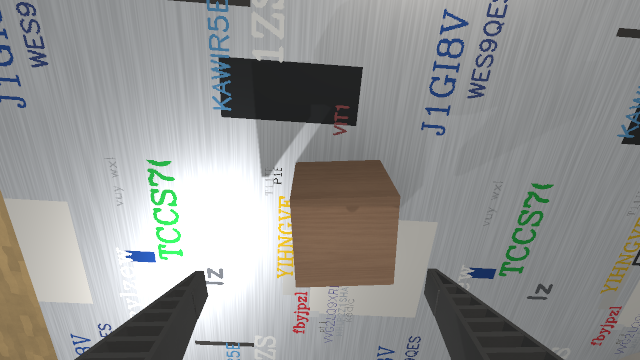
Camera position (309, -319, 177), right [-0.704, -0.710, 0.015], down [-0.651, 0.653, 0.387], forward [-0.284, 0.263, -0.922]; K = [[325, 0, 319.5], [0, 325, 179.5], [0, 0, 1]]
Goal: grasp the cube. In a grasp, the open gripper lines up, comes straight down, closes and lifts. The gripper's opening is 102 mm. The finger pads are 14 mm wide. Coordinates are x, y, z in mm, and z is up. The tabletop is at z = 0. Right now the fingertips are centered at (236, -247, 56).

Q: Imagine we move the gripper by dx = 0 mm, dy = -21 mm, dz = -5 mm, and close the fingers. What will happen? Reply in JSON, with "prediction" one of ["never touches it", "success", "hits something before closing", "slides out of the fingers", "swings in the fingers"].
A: {"prediction": "never touches it"}

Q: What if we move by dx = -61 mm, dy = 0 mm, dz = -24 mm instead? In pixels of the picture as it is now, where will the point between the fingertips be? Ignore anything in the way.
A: (389, 312)

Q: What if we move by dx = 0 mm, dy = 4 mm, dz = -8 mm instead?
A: (310, 275)

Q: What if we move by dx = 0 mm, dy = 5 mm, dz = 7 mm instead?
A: (309, 298)

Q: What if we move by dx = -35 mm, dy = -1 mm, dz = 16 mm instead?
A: (373, 348)

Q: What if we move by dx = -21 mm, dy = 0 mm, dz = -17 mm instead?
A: (343, 282)

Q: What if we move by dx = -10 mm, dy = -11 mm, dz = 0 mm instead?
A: (347, 280)

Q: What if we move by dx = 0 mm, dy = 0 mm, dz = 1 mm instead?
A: (316, 283)
